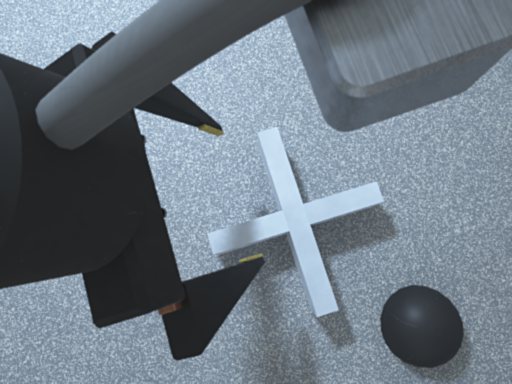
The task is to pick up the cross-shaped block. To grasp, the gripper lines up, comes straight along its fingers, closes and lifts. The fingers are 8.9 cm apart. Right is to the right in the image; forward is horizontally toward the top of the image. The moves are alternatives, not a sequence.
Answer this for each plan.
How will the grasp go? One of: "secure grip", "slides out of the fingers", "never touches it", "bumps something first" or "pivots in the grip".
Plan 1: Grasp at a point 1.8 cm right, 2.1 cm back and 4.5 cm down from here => secure grip
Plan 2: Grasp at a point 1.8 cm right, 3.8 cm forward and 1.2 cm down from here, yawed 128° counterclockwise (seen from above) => never touches it
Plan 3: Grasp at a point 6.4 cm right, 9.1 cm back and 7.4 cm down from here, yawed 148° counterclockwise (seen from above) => bumps something first
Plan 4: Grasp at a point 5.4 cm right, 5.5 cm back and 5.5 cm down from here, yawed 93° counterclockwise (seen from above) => secure grip
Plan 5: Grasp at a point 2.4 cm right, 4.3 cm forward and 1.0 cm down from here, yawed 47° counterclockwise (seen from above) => never touches it
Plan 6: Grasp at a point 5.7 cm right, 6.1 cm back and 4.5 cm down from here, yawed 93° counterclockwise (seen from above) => secure grip
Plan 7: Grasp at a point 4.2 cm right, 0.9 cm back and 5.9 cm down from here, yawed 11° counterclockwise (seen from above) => bumps something first
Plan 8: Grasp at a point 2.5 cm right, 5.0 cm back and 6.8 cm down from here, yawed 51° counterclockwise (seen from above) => bumps something first
